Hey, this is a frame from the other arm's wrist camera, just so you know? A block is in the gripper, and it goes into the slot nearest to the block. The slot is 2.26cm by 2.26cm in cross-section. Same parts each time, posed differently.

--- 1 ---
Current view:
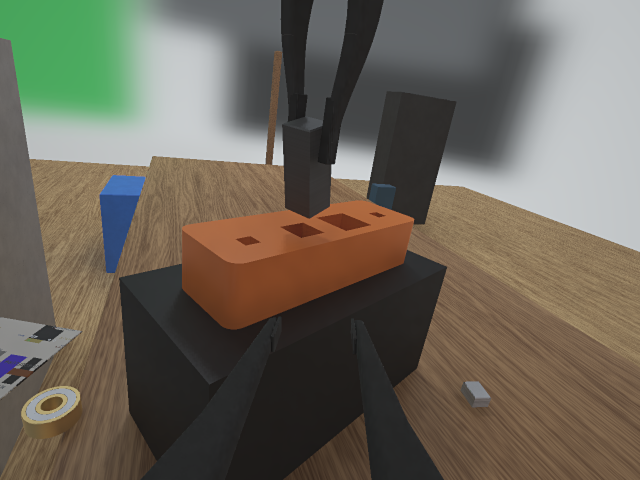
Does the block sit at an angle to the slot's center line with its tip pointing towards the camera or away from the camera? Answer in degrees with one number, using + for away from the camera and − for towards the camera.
+13
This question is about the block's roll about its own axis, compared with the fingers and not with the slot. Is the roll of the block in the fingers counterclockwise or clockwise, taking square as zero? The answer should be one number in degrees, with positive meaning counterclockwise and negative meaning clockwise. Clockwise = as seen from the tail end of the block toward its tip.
+6
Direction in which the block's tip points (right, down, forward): [-0.02, 0.82, 0.57]

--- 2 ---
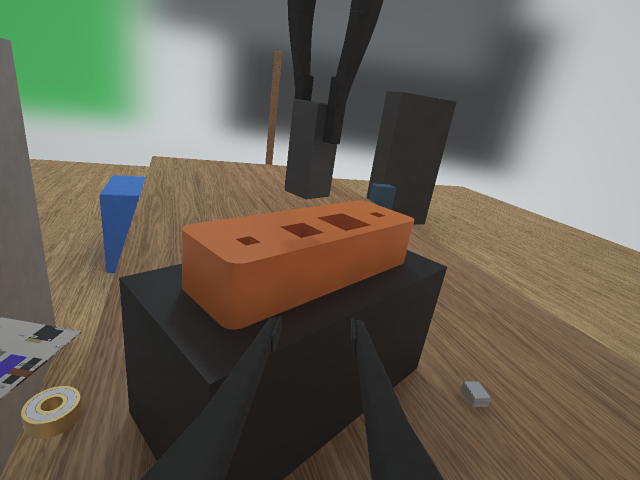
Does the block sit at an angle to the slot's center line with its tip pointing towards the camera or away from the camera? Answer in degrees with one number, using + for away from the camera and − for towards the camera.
0
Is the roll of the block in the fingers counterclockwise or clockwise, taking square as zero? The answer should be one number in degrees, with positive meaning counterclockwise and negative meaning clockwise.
0
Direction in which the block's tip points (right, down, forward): [-0.14, 0.92, 0.36]

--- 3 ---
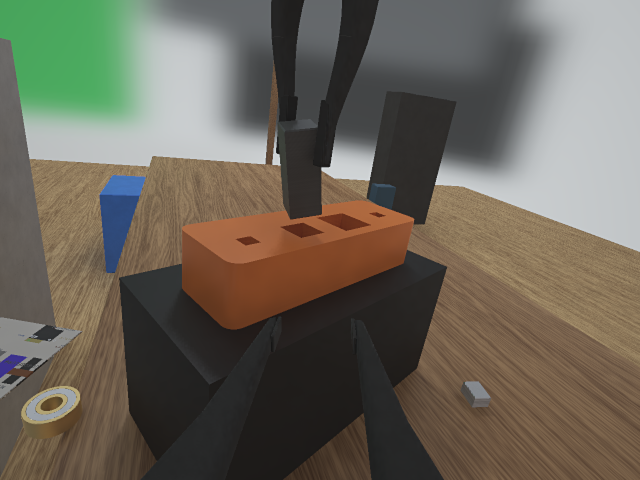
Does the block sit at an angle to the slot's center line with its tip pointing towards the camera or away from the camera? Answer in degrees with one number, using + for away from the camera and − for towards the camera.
+12
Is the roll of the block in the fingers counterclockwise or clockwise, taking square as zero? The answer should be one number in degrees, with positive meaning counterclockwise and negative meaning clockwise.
-28
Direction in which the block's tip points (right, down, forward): [0.01, 0.84, 0.54]

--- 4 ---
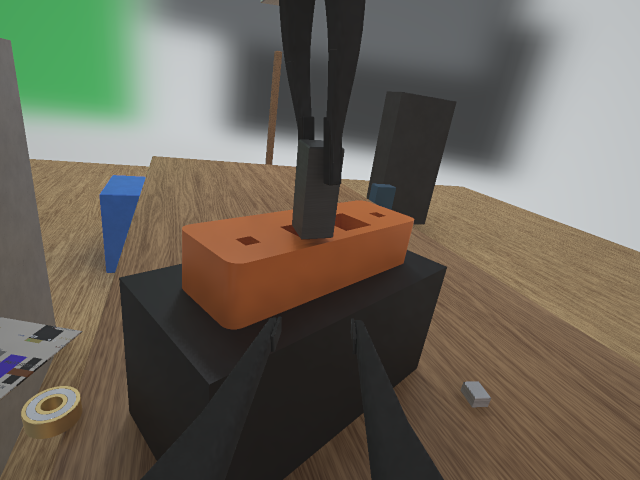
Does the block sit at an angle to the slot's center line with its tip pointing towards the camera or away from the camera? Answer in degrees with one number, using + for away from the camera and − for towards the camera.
+5
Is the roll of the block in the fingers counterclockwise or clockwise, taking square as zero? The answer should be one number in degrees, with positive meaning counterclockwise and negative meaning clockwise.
-9
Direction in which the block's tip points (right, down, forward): [-0.10, 0.89, 0.43]

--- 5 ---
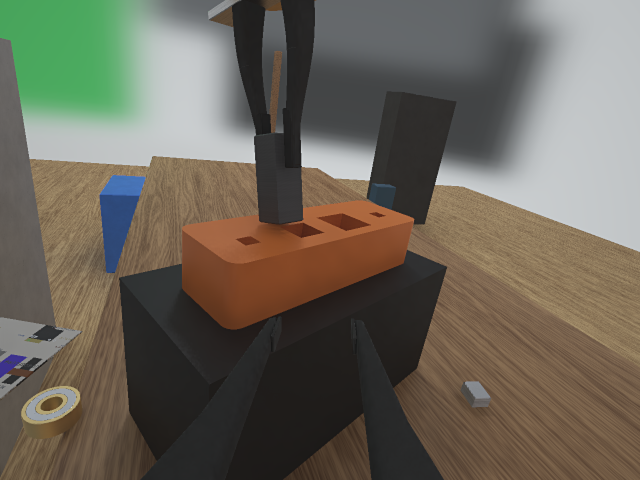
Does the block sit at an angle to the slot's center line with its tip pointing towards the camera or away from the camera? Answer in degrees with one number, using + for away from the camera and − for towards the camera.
-11
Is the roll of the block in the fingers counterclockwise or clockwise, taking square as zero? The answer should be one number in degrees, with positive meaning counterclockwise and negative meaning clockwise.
0
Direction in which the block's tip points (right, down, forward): [0.03, 0.98, 0.20]

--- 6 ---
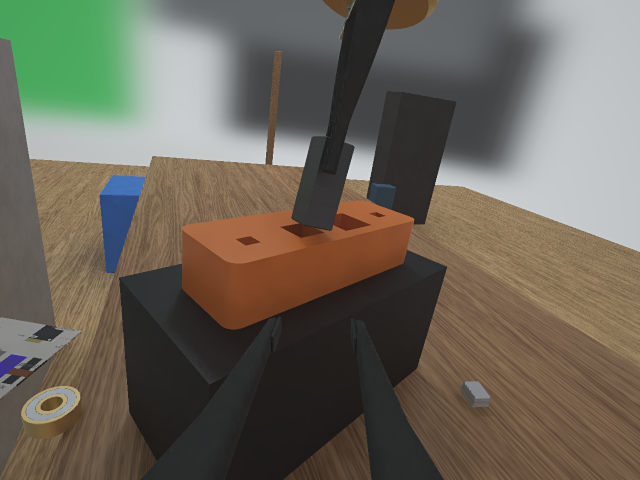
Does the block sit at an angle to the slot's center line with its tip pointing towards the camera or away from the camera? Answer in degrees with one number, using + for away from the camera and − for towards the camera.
-12
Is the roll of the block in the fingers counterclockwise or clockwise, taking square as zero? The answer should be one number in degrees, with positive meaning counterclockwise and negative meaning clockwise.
+21
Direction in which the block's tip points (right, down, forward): [-0.26, 0.95, 0.15]

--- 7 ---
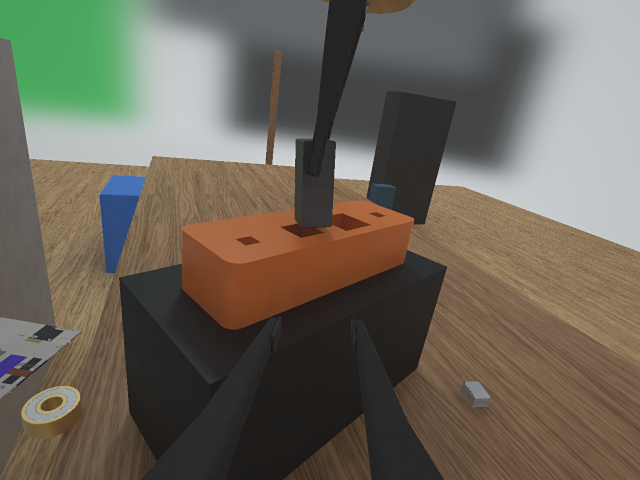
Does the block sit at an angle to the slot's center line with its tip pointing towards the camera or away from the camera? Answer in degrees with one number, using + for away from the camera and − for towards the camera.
-2
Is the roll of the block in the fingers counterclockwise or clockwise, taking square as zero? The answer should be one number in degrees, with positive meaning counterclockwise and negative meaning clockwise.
+21
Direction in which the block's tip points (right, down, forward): [-0.04, 0.94, 0.33]

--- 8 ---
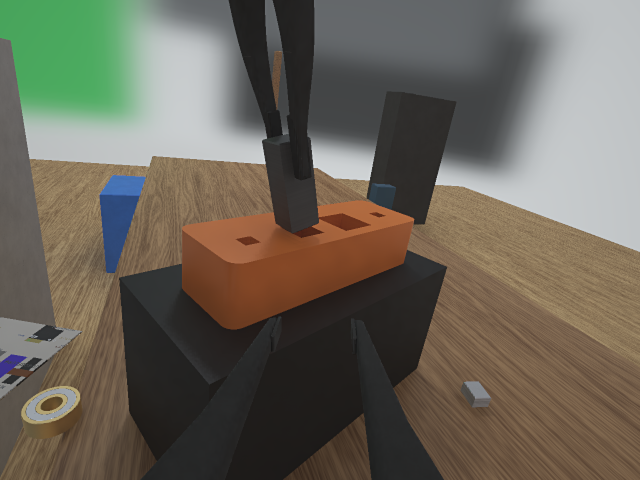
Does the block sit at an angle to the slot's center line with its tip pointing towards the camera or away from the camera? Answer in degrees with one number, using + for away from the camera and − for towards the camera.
+7
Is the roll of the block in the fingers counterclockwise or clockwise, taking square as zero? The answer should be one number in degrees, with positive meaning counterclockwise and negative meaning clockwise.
+1
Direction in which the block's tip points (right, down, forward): [0.09, 0.88, 0.47]
